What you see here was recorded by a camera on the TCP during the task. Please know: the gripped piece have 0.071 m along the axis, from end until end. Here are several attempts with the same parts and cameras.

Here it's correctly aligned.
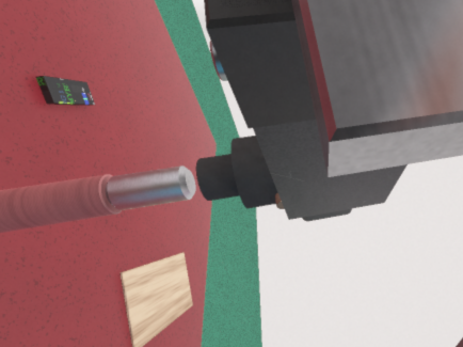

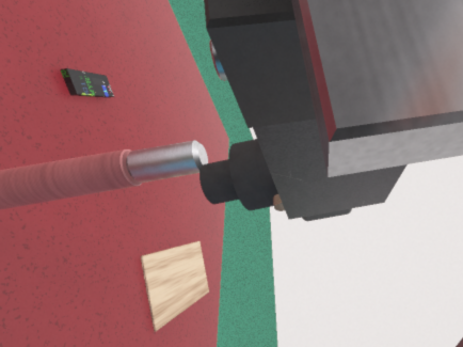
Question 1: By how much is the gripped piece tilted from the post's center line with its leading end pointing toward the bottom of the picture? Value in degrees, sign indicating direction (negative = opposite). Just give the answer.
2
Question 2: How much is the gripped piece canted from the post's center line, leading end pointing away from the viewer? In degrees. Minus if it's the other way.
5

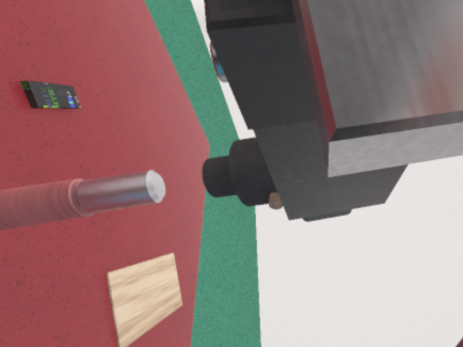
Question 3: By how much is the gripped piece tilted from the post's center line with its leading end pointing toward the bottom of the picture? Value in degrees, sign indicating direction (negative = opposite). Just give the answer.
-1
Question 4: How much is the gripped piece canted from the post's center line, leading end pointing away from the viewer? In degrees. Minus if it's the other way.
13

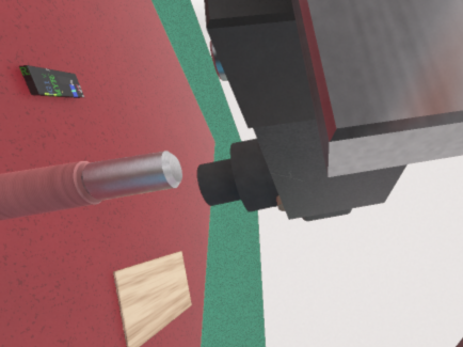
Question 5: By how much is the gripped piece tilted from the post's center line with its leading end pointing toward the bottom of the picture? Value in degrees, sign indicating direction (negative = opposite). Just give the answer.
2
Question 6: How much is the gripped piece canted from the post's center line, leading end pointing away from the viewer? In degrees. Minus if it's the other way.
1

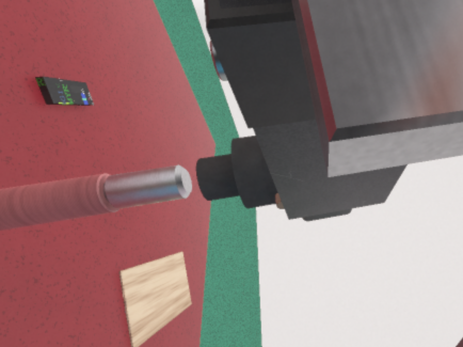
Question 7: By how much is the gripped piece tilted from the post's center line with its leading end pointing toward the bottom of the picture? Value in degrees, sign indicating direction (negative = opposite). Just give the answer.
0
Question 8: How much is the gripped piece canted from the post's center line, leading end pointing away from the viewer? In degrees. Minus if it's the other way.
0

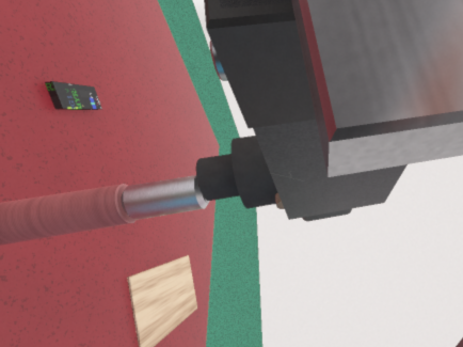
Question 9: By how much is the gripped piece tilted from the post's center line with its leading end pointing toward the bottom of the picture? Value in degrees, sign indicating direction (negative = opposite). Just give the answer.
0
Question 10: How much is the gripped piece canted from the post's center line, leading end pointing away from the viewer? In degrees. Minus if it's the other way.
0

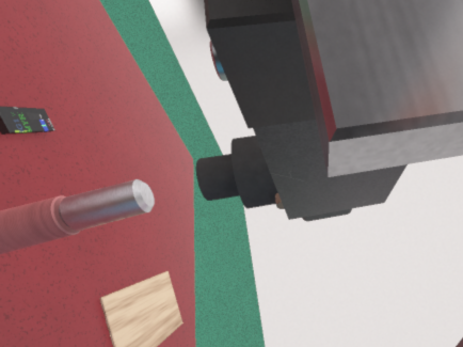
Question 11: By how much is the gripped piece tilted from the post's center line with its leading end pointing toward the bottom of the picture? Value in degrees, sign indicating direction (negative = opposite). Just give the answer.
-6
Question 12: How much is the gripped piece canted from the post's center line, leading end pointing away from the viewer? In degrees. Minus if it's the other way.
3
